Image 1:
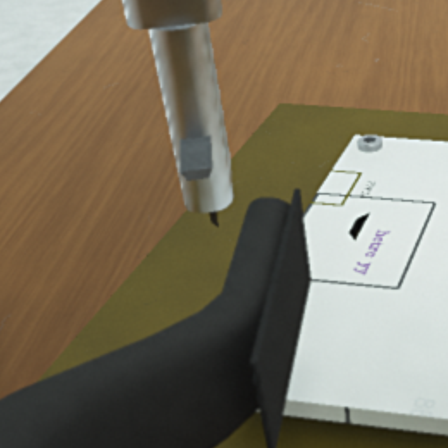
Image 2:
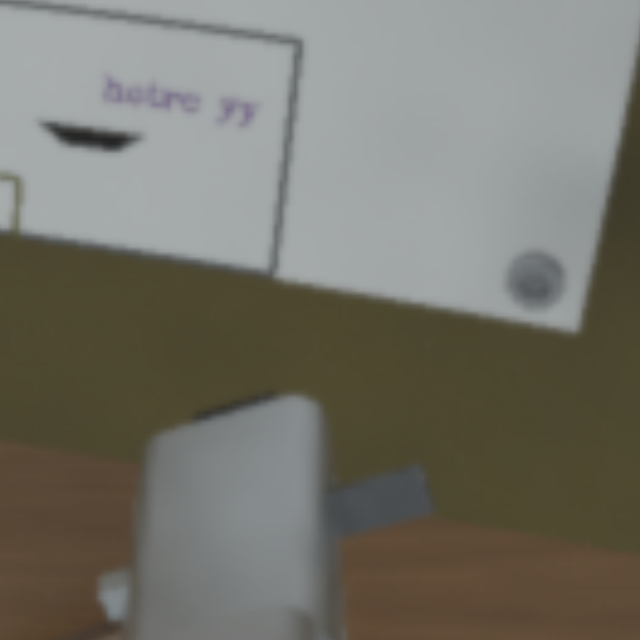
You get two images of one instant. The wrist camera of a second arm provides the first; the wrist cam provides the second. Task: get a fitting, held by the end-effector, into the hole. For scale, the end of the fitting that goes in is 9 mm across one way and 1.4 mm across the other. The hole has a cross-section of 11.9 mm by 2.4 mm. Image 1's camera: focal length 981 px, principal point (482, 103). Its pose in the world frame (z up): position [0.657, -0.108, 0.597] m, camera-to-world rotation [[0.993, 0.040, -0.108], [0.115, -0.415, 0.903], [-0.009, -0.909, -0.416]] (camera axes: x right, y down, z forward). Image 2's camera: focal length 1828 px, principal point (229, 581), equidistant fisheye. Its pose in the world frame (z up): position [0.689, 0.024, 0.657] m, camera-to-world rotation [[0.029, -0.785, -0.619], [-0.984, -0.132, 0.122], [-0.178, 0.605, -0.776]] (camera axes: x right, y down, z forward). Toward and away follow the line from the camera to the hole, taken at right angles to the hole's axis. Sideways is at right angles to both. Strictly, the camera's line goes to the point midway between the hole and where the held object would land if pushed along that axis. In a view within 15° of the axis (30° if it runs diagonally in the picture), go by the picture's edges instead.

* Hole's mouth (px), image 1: (357, 225)
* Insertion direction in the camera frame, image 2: [0.18, -0.61, 0.78]
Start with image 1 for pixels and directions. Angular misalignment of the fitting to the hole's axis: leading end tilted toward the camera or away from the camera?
Away
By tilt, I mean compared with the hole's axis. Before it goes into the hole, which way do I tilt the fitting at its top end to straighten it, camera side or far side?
Far side
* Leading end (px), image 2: (236, 407)
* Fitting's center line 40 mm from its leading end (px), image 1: (181, 33)
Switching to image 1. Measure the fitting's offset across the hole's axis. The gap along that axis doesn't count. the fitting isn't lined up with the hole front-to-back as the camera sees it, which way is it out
forward, toward the camera
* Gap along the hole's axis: 12.7 mm
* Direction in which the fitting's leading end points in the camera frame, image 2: [0.01, -0.59, 0.81]
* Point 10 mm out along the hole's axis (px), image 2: (66, 178)
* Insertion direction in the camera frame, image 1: [0.01, 0.91, 0.42]
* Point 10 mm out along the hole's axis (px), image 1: (354, 184)
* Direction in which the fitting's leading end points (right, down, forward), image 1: [-0.01, 0.83, 0.56]
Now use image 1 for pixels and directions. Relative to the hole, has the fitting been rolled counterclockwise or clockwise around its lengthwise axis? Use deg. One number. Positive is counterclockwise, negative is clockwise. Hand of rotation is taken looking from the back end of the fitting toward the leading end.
24
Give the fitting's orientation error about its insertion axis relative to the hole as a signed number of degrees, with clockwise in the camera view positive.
-24°
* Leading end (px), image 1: (214, 213)
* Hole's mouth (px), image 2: (90, 138)
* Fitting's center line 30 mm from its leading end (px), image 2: (233, 576)
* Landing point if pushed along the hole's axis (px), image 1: (222, 268)
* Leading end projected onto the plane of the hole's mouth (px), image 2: (257, 346)
